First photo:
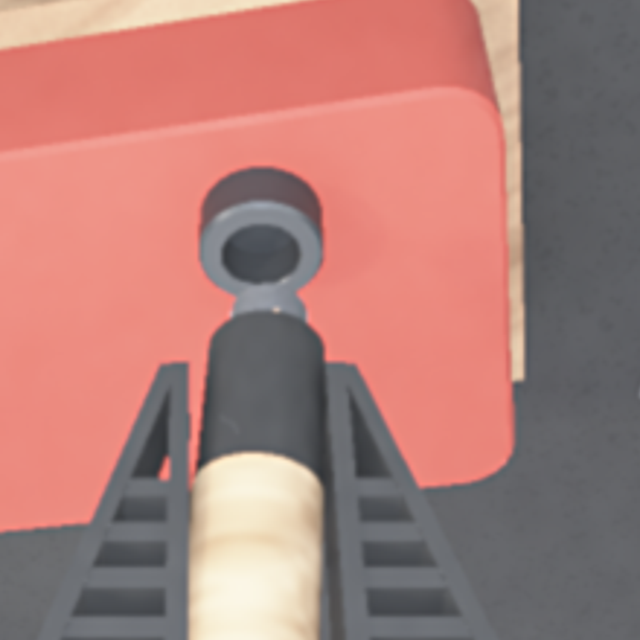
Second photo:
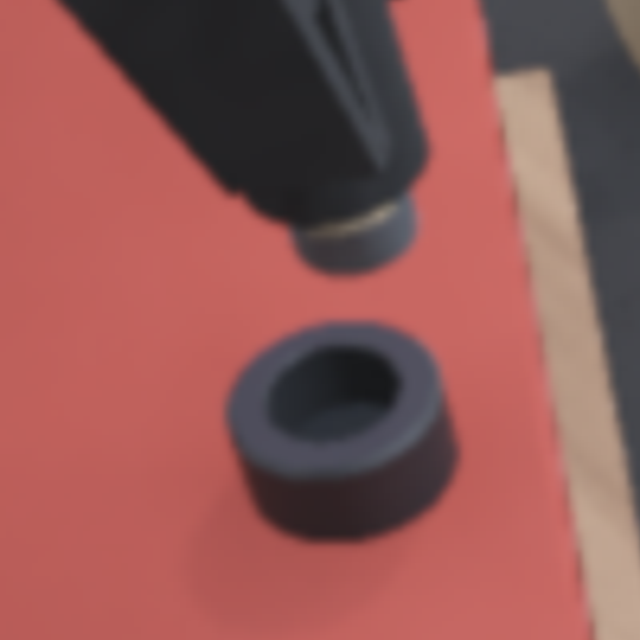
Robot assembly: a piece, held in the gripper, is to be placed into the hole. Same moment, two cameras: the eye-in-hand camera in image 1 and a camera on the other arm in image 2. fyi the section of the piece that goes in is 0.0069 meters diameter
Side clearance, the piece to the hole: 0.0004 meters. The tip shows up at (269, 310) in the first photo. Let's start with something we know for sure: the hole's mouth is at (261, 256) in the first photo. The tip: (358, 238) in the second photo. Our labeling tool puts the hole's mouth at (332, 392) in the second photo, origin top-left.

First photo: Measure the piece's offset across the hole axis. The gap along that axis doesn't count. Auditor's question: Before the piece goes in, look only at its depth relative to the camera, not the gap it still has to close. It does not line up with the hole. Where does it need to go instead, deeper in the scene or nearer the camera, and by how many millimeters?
Deeper in the scene, 4 mm
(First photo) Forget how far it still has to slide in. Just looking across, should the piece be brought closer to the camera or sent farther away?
farther away
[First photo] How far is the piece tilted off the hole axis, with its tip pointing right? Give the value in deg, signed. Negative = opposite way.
3.3
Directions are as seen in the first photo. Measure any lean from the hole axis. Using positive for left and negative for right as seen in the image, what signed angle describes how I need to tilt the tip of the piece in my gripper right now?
3.3°
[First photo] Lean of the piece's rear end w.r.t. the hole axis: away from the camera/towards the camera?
away
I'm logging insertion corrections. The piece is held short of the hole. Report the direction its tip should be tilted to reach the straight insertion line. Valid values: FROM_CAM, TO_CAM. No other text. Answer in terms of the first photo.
FROM_CAM
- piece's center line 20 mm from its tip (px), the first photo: (257, 490)
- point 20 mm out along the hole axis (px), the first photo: (262, 404)
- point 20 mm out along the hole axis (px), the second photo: (256, 125)
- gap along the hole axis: 12 mm
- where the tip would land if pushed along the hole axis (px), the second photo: (400, 395)
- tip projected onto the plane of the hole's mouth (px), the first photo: (268, 224)
